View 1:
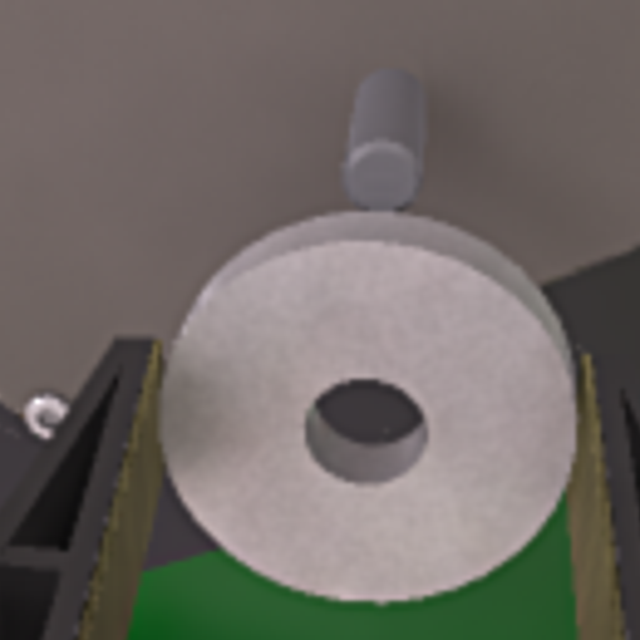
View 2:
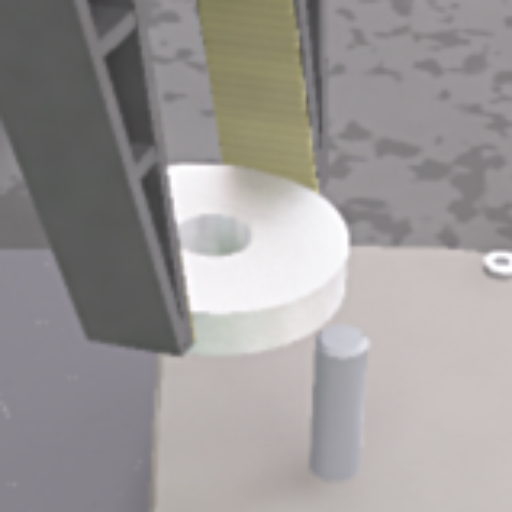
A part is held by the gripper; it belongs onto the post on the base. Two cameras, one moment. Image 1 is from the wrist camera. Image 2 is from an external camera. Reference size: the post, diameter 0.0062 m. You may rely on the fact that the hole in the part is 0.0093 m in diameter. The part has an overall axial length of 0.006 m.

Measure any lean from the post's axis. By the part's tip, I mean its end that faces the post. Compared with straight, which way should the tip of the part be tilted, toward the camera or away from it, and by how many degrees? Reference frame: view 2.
Away from the camera, 2°
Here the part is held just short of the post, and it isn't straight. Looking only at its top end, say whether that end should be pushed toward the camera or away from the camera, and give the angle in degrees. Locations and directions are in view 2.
Toward the camera, 2°
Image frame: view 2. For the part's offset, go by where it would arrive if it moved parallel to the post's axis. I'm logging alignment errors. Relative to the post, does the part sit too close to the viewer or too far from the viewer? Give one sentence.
It sits too far from the viewer.
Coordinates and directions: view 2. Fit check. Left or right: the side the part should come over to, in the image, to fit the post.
Right
